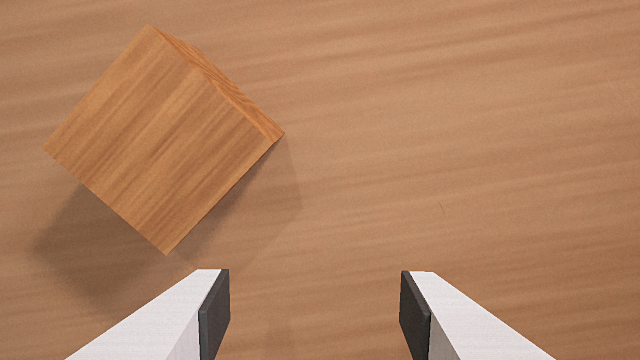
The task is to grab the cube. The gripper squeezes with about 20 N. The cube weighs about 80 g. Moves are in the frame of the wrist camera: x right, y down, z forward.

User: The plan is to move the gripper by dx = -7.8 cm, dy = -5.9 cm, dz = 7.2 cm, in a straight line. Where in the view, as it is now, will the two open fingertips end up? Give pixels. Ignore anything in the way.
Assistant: (91, 119) and (196, 121)

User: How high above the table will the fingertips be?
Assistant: -0.9 cm

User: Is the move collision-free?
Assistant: No.

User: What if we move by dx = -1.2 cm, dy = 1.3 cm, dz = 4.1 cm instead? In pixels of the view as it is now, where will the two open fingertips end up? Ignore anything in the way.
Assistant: (221, 298) and (347, 300)

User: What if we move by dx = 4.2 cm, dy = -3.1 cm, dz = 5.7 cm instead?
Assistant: (361, 181) and (474, 182)
